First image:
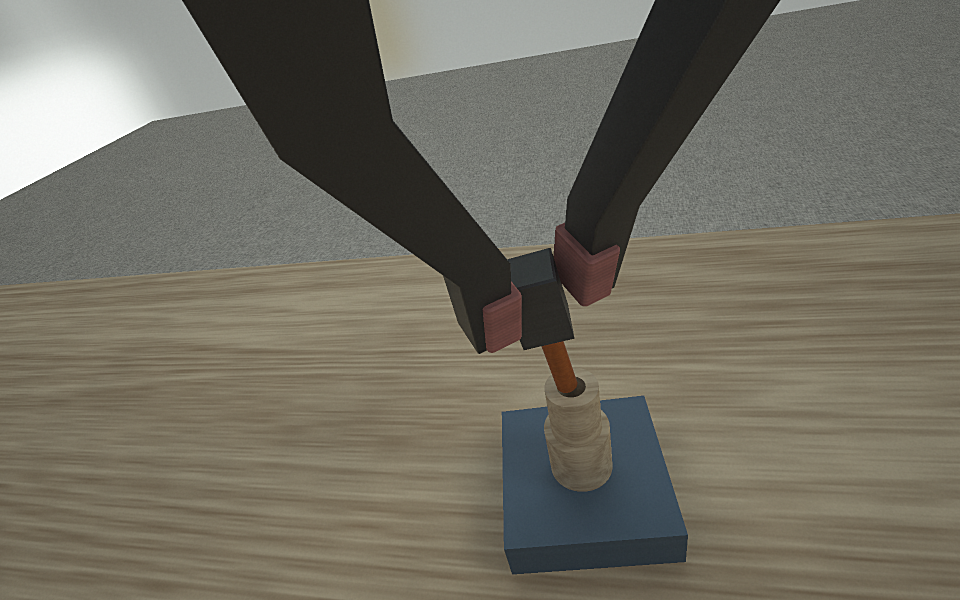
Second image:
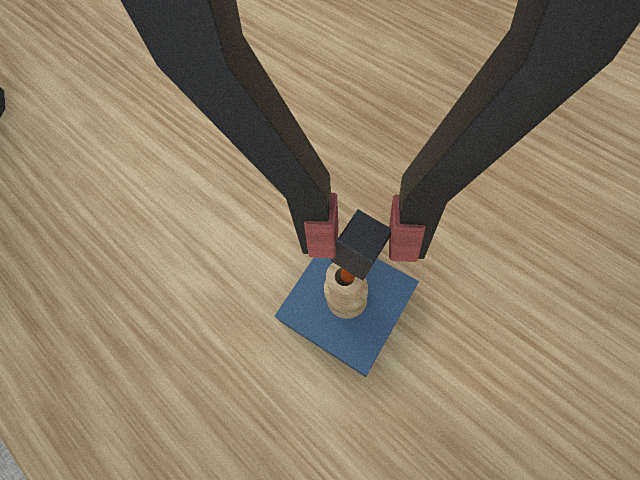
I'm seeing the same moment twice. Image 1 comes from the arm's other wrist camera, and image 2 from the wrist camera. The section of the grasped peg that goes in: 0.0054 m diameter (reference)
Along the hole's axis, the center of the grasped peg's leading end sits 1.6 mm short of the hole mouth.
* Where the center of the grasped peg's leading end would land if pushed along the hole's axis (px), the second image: [347, 276]
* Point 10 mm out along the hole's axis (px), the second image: [343, 267]
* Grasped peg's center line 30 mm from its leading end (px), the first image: [536, 299]

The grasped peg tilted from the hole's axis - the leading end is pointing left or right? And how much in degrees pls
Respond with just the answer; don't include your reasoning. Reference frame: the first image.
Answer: Right, 8°

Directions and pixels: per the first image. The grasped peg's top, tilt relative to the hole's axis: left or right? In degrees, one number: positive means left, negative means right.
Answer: 8
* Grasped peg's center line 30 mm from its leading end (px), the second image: [360, 246]

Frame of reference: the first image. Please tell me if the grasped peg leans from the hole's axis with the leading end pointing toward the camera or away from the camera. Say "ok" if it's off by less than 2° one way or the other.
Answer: Away

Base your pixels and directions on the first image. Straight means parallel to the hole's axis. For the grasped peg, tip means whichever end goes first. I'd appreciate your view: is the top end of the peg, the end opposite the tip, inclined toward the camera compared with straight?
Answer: Yes
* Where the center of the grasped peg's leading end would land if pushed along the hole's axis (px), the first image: [567, 388]
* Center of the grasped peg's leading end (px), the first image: [566, 384]
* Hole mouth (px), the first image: [571, 386]
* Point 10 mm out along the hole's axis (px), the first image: [567, 358]
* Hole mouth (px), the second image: [344, 276]
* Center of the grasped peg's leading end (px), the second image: [347, 275]

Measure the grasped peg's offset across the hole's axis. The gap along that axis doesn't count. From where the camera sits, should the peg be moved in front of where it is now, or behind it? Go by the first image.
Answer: behind

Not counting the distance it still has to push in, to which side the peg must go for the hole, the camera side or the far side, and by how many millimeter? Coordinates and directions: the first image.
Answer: To the far side, 0.6 mm.
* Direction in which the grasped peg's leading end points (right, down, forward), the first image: [0.32, 0.73, 0.61]
